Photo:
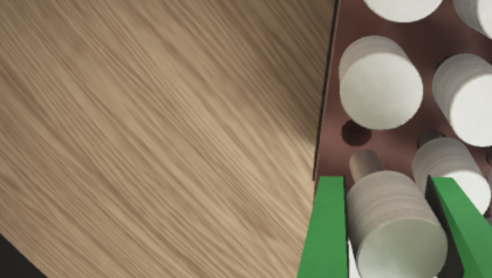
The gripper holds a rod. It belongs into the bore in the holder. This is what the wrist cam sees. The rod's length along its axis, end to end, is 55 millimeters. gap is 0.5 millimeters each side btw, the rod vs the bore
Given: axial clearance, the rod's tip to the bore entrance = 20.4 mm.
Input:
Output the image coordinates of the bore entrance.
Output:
(356, 132)
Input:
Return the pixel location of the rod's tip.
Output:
(364, 162)
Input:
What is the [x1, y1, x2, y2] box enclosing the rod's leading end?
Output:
[353, 151, 375, 172]
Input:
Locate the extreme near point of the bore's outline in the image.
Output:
(354, 119)
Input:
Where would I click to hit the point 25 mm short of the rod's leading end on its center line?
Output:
(378, 196)
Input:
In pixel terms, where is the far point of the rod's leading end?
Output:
(365, 172)
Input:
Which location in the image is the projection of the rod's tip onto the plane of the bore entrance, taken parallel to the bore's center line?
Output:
(360, 137)
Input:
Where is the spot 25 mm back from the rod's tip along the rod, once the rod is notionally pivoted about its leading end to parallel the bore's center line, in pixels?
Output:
(369, 203)
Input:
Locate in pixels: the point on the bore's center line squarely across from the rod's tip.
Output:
(359, 157)
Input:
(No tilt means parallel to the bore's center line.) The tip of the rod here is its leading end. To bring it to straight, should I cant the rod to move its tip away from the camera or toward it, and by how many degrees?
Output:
Tip toward the camera, 4°
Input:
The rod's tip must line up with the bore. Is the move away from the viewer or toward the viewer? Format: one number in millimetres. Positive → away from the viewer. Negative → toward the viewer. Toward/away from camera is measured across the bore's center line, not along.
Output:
-1.9
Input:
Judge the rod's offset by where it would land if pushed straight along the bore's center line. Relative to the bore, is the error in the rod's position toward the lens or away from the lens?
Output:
Away from the lens
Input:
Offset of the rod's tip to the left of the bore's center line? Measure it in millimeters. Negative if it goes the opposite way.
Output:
-1.4
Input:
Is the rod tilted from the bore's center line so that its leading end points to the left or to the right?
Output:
left
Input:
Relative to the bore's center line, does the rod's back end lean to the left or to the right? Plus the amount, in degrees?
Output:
right, 7°
